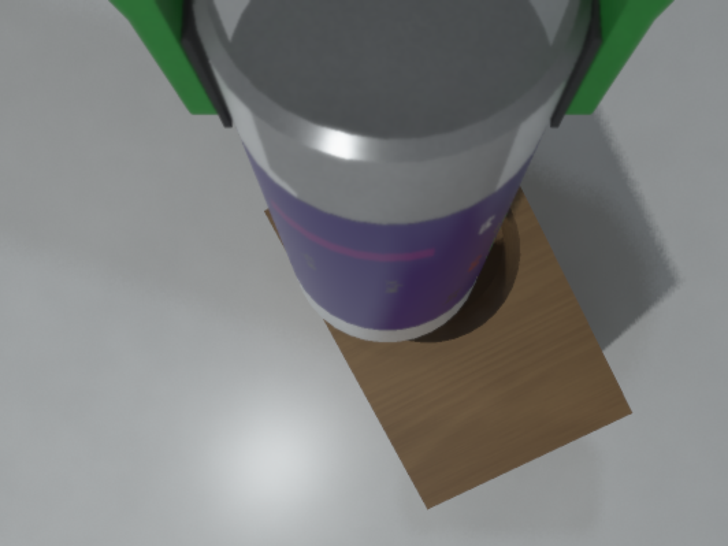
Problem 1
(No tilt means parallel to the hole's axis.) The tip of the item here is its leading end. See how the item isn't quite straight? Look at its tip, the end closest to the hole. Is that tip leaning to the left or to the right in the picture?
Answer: Left

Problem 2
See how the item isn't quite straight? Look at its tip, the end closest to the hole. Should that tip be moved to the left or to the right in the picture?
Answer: Right

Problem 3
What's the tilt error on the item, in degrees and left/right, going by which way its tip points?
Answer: 4° left

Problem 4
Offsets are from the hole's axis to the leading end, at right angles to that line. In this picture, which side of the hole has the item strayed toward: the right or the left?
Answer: It has strayed toward the left.

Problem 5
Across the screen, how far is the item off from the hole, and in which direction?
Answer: 11.2 mm to the left

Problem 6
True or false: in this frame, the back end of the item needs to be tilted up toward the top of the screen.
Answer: False

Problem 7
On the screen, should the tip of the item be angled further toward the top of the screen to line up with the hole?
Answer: Yes

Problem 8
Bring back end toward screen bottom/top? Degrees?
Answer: Toward screen bottom, 23°
